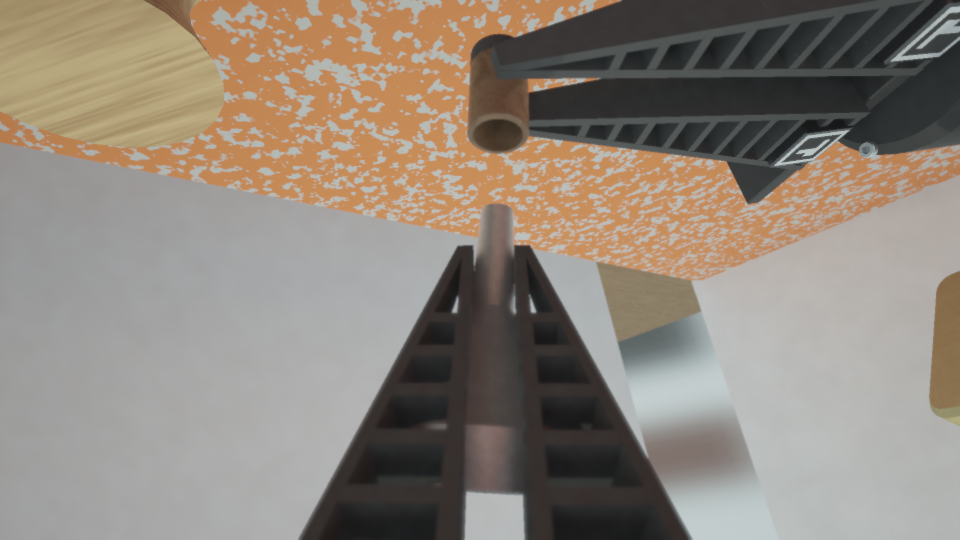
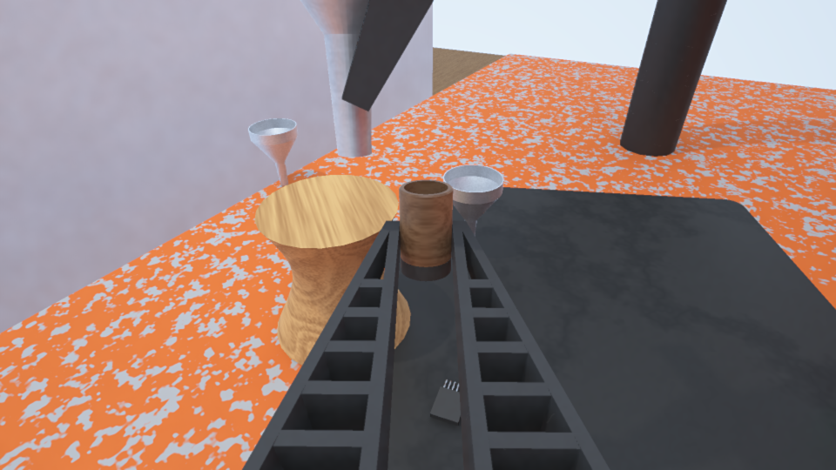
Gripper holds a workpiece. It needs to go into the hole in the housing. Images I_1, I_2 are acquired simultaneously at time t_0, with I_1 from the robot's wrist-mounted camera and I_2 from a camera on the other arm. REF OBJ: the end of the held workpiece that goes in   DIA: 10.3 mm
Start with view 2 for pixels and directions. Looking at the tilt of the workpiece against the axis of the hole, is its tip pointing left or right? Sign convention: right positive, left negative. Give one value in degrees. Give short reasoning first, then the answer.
Tip at [354, 153]
30 mm back along its center line: [346, 18]
If it were straight, that would be at [346, 17]
The difference has a component of 0.1 px left
At about 4.6 px/mm, that's 0.1 / 4.6 = 0.0 mm
Its tail end leans asin(0.0 / 30) = 0° that way
Final answer: 0

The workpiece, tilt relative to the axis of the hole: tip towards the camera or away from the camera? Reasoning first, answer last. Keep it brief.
If it were straight, the workpiece would be seen about 77° from end-on
It's seen about 79° from end-on
Its tail end leans 79 - 77 = 2° away from the camera, so its tip points towards the camera
Final answer: towards

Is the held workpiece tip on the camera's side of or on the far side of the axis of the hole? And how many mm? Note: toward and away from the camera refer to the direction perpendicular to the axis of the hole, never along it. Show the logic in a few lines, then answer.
View 2: tip at [354, 153], hole at [425, 187]
View 1: tip at [497, 211], hole at [498, 135]
Let g be the gap along the axis, d the offset away from view 2's camera, and s the offset to the right in view 2
s ≈ -17.6 mm
In view 2 it looks 8.2 mm out along the axis: 0.95 g + 0.31 d + 0.02 s = 8.2
In view 1 it looks 0.1 mm across the axis (right is positive): -1.0 d + 0.07 s = 0.1
Solving: g = 9.4 mm, d = -1.3 mm
Final answer: camera's side, 1.3 mm
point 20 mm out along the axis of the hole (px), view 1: [496, 212]
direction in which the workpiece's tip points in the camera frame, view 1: [0.06, -0.91, 0.41]
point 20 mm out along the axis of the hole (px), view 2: [426, 107]
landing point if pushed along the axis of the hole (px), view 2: [357, 190]
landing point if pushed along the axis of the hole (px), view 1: [497, 180]
